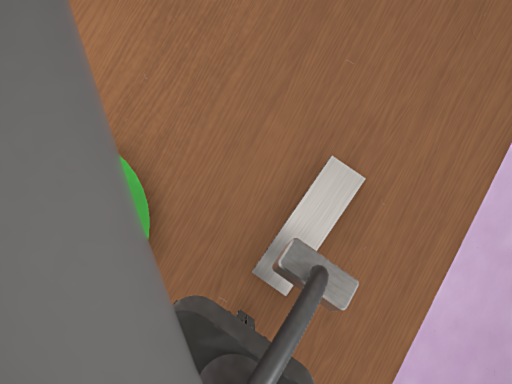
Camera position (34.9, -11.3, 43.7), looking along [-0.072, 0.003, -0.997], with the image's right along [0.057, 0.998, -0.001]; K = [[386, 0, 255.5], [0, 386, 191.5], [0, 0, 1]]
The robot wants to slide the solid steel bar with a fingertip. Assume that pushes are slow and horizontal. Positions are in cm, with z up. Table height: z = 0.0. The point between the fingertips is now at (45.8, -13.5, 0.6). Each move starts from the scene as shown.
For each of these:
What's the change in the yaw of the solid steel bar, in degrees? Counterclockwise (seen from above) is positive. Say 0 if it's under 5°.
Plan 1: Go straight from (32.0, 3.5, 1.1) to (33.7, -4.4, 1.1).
26
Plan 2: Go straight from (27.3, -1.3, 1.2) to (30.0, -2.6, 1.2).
0
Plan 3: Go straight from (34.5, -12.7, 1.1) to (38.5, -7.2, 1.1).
25
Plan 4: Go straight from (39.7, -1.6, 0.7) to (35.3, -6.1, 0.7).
0
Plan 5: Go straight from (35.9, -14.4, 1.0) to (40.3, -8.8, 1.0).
22
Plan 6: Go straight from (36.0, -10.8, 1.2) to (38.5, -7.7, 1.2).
22
